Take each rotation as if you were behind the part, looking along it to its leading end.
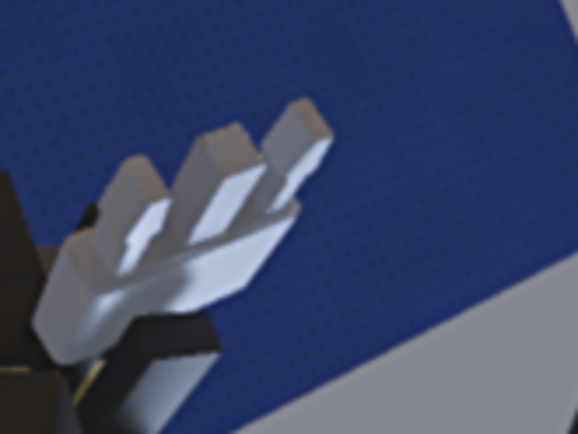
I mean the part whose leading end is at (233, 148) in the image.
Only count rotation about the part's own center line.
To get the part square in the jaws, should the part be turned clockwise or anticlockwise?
Anticlockwise
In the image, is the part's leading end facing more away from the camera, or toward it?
Toward
